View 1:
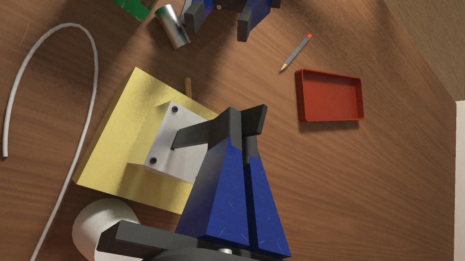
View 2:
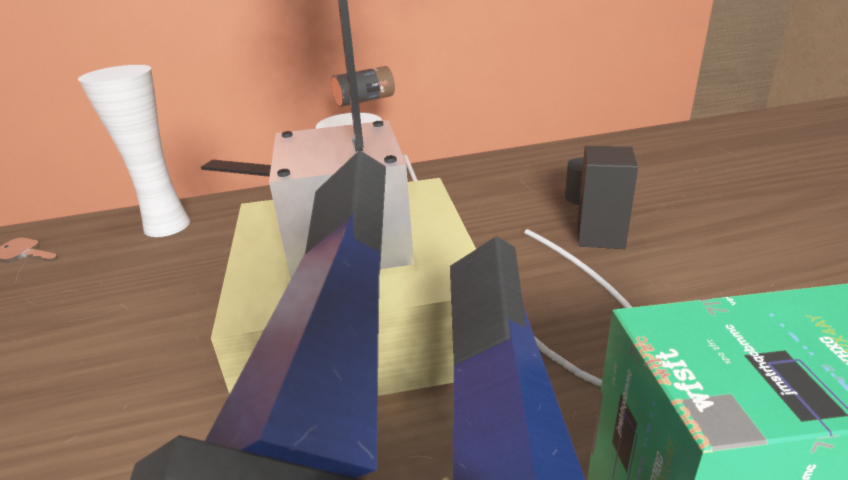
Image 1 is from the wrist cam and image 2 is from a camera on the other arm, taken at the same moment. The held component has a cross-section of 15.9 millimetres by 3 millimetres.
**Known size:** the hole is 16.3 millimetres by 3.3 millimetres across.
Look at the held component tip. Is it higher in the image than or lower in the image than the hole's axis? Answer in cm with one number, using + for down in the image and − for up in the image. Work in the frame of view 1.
-0.14
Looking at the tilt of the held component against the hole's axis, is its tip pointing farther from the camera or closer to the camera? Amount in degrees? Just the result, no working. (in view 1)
Closer, 1°
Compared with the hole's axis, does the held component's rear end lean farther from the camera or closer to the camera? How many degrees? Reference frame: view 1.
Farther, 1°
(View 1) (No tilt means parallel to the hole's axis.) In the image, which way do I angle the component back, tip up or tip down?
Tip up
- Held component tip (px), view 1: (177, 138)
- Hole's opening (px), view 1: (176, 140)
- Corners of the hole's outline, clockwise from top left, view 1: (178, 130), (181, 132), (174, 150), (170, 149)
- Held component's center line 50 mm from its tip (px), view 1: (210, 131)
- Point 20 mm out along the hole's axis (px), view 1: (187, 139)
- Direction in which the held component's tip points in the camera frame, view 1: [-0.61, 0.13, 0.78]
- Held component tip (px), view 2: (358, 140)
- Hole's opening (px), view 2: (357, 144)
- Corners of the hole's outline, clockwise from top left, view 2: (352, 138), (360, 137), (363, 150), (355, 151)
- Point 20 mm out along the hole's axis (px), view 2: (352, 98)
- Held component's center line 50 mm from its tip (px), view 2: (344, 18)
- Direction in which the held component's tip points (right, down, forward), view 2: [0.04, 0.82, 0.57]
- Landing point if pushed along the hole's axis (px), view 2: (359, 144)
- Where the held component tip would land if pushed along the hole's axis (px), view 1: (176, 139)
